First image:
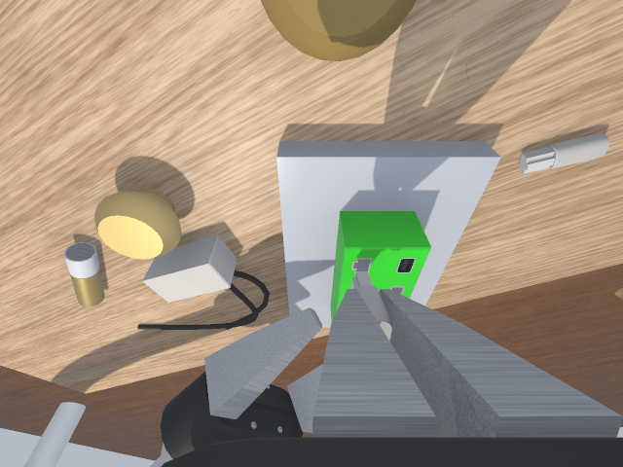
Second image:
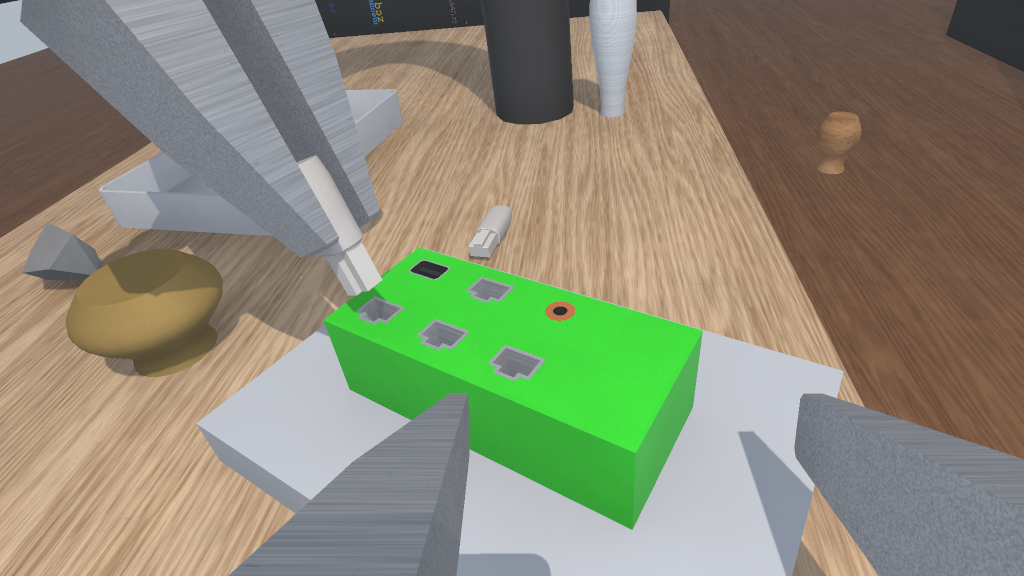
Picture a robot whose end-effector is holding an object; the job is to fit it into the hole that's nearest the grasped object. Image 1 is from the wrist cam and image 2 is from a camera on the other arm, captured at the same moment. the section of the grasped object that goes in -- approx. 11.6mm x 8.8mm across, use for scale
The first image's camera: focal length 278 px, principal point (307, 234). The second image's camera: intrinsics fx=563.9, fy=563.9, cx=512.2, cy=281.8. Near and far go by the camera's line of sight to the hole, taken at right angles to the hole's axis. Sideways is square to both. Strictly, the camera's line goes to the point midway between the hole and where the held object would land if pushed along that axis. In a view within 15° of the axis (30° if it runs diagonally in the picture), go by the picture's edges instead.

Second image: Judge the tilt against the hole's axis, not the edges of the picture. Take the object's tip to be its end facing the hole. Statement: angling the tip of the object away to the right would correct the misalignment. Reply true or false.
false
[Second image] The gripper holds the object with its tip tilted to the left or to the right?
The tip is tilted to the right.
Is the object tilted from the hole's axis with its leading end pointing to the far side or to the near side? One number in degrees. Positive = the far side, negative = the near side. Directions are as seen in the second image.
-16
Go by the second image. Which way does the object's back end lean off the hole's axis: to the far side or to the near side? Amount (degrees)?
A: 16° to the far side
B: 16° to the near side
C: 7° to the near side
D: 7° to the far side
A
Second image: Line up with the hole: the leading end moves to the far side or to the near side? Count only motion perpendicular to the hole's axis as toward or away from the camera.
Far side
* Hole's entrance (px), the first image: (363, 265)
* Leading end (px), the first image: (361, 280)
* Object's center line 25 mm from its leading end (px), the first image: (369, 307)
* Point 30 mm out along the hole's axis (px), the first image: (371, 308)
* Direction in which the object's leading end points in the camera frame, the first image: [0.00, -0.38, 0.92]
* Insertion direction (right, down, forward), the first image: [0.00, -0.68, 0.74]
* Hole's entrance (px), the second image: (380, 309)
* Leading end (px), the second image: (365, 286)
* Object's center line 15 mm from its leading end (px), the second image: (342, 246)
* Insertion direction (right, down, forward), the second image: [0.10, 0.81, 0.58]
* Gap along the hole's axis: 11.7 mm
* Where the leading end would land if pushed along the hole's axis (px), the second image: (373, 314)
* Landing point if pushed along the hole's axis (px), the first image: (358, 265)
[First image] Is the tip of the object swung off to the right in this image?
No.
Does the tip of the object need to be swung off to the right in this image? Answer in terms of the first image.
Yes.
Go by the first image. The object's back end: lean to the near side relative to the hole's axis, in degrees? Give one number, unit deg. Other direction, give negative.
19
